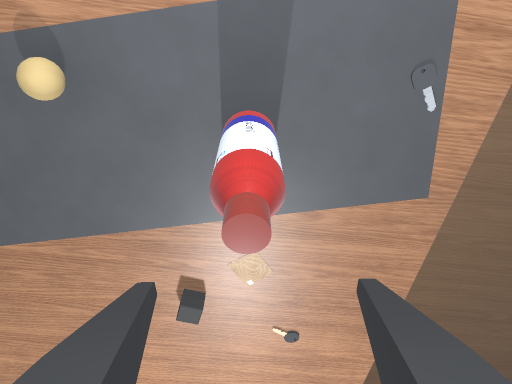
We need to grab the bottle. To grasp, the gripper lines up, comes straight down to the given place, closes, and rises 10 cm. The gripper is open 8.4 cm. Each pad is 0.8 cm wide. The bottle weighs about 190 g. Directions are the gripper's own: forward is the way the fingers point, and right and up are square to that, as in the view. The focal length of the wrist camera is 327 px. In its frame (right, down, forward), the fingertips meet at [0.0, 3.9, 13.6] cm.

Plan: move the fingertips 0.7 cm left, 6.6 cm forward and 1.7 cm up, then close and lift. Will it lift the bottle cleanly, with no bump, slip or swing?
No
